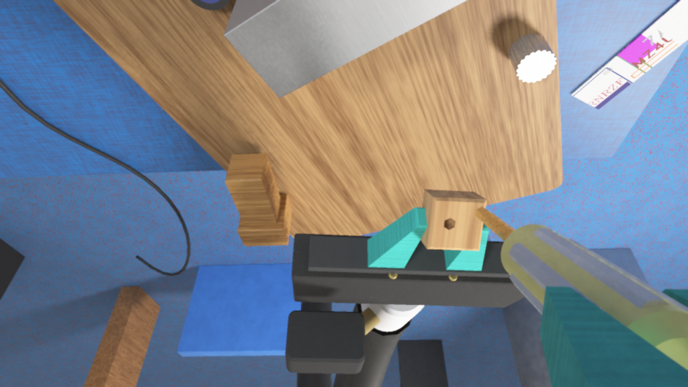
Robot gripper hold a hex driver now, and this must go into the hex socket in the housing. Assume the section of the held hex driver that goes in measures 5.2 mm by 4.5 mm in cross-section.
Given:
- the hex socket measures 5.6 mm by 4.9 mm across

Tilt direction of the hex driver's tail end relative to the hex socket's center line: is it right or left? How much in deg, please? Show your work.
Tip at (481, 212)
50 mm back along its center line: (538, 258)
If it were straight, that would be at (551, 262)
The difference has a component of 13.7 px left
At about 3.51 px/mm, that's 13.7 / 3.51 = 3.9 mm
Its tail end leans asin(3.9 / 50) = 4° that way, so its tip points right
Answer: left, 4 deg
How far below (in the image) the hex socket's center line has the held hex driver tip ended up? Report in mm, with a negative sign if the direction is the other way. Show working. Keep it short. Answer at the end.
Tip at (481, 212), hex socket at (449, 223)
Gap along the axis ≈ 11.8 mm
Pushed straight in, it lands at (470, 204)
Its miss has a component of 18.8 px up in the image
Scale that way ≈ 2.24 px/mm
Offset = 18.8 / 2.24 = 8.4 mm
Answer: -8.4
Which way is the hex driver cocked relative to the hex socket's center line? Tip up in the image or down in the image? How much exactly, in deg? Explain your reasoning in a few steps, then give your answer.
Tip at (481, 212)
50 mm back along its center line: (538, 258)
If it were straight, that would be at (551, 262)
The difference has a component of 4.3 px up in the image
At about 3.41 px/mm, that's 4.3 / 3.41 = 1.3 mm
Its tail end leans asin(1.3 / 50) = 1° that way, so its tip points down in the image
Answer: down, 1 deg
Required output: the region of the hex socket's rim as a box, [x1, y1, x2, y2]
[443, 218, 455, 229]
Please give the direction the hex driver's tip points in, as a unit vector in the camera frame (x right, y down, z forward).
[0.02, -0.21, 0.98]
